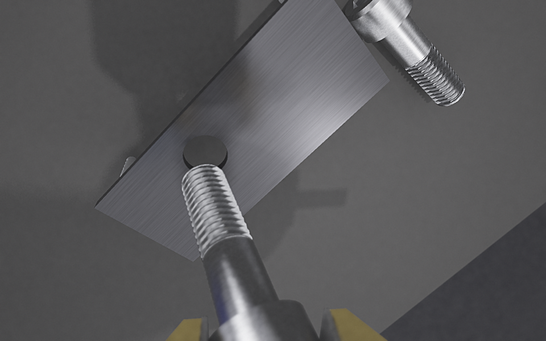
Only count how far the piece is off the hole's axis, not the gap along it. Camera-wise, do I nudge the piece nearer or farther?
nearer
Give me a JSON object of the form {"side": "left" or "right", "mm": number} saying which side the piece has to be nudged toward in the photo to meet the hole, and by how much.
{"side": "right", "mm": 1.5}
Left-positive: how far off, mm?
1.5 mm
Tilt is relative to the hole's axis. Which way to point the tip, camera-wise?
Away from the camera.
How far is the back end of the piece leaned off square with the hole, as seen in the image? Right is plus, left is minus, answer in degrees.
11°
